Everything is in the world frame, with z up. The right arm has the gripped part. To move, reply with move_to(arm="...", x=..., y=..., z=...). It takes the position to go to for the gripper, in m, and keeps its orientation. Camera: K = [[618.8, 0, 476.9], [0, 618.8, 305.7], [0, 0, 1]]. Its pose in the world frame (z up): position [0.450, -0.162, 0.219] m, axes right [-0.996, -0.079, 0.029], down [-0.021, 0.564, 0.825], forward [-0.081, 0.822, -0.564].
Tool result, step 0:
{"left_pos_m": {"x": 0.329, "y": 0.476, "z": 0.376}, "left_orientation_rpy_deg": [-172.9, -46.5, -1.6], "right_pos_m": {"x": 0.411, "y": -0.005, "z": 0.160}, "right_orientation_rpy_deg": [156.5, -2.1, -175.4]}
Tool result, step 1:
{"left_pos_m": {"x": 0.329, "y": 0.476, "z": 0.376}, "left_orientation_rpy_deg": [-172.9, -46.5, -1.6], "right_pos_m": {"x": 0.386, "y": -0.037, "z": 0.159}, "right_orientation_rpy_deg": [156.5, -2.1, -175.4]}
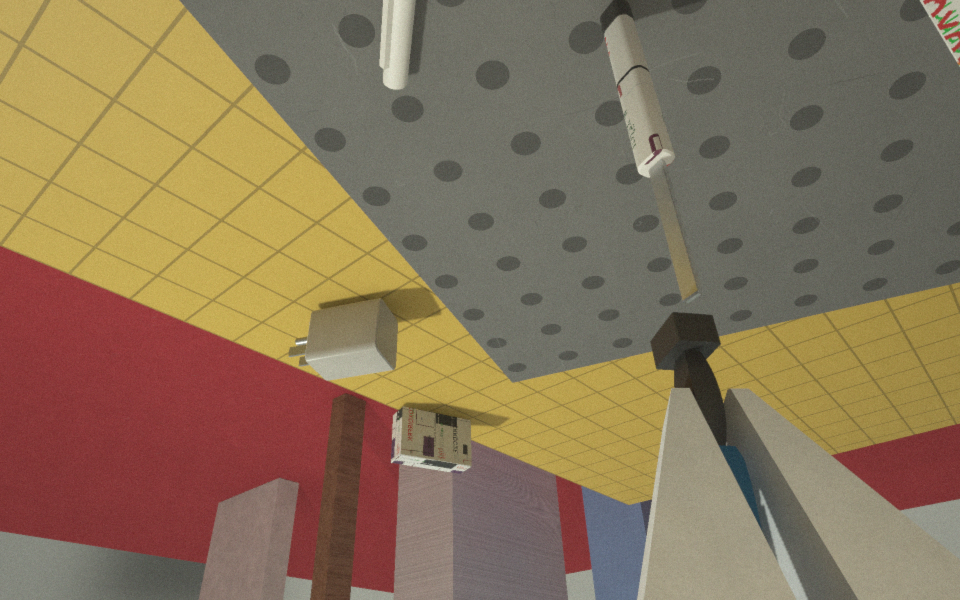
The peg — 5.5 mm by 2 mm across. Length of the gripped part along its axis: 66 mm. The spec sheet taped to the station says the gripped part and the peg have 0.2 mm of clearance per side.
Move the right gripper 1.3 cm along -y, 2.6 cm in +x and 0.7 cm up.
move_to(arm="right", x=0.412, y=-0.050, z=0.166)
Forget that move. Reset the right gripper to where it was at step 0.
move_to(arm="right", x=0.411, y=-0.005, z=0.160)
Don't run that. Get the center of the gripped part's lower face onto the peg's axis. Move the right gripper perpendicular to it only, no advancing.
move_to(arm="right", x=0.381, y=-0.038, z=0.159)
